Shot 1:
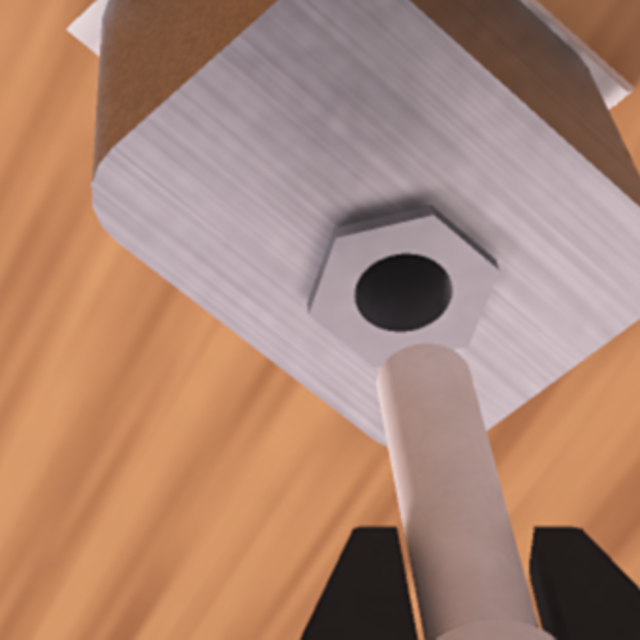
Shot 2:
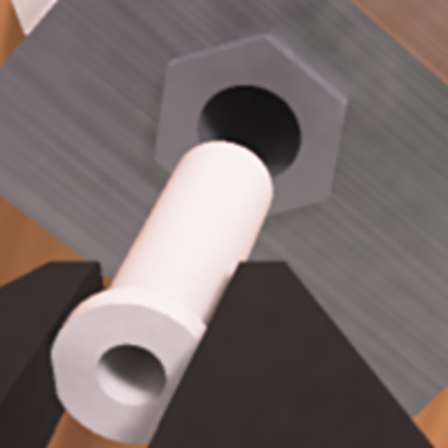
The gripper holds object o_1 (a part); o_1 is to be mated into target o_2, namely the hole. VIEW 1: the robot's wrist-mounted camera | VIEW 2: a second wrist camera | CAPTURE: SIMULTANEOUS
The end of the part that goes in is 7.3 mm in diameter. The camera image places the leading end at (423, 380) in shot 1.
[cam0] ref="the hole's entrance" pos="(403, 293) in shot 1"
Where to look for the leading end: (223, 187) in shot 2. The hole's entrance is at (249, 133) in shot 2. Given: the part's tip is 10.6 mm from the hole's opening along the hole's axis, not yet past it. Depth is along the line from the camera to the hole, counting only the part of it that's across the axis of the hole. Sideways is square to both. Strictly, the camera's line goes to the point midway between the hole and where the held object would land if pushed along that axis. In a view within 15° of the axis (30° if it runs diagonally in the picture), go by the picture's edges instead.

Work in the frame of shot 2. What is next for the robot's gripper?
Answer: It's lined up and straight, so push it straight in.
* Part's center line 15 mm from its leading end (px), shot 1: (457, 531)
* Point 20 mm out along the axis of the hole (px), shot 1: (442, 472)
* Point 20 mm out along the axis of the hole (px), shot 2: (198, 240)
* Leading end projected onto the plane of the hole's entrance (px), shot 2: (248, 134)
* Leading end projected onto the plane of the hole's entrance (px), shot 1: (404, 292)
